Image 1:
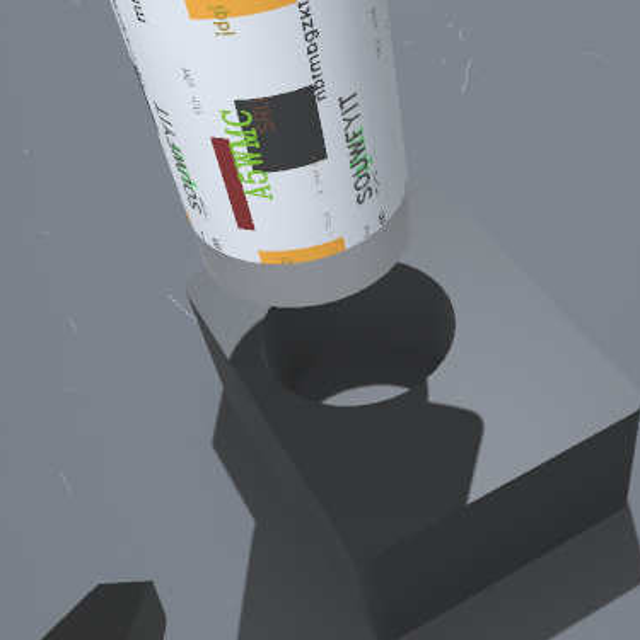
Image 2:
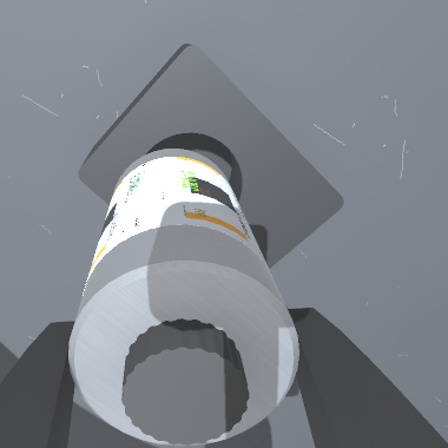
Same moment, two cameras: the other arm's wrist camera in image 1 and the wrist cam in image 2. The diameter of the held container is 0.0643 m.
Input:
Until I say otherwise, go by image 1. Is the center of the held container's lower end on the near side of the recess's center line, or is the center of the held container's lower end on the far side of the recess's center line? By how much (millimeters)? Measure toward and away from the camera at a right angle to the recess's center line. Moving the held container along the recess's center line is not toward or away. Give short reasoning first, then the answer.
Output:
Image 1: leading end at [308, 234], recess at [357, 327]
Image 2: leading end at [172, 207], recess at [188, 187]
Let g be the gap along the axis, d the offset away from image 1's camera, and s the offset to the right in image 1
s ≈ -8.9 mm
In image 1 it looks 30.6 mm out along the axis: 0.68 g + 0.73 d + 0.01 s = 30.6
In image 2 it looks 9.2 mm out along the axis: 0.31 g - 0.91 d - 0.28 s = 9.2
Solving: g = 38.8 mm, d = 5.9 mm
Answer: 5.9 mm to the far side

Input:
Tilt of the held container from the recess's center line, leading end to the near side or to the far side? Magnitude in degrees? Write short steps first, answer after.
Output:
If it were straight, the held container would be seen about 49° from end-on
It's seen about 49° from end-on
Its tail end leans 49 - 49 = 0°
Answer: 0°

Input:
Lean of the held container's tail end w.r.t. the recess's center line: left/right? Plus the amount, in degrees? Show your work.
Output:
Leading end at [308, 234]
50 mm back along its center line: [274, 93]
If it were straight, that would be at [274, 93]
The difference has a component of 0.0 px right
At about 3.81 px/mm, that's 0.0 / 3.81 = 0.0 mm
Its tail end leans asin(0.0 / 50) = 0° that way
Answer: 0°

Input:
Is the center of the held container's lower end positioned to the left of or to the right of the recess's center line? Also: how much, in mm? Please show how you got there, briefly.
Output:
Leading end at [308, 234], recess at [357, 327]
Gap along the axis ≈ 39.0 mm
Pushed straight in, it lands at [328, 320]
Its miss has a component of 26.8 px left
Scale that way ≈ 3.01 px/mm
Offset = 26.8 / 3.01 = 8.9 mm
Answer: 8.9 mm left
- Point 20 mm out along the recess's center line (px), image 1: [348, 285]
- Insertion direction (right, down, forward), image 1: [0.09, 0.60, 0.79]
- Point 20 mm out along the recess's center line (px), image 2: [190, 197]
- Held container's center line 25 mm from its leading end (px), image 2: [173, 225]
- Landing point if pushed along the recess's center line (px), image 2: [170, 185]
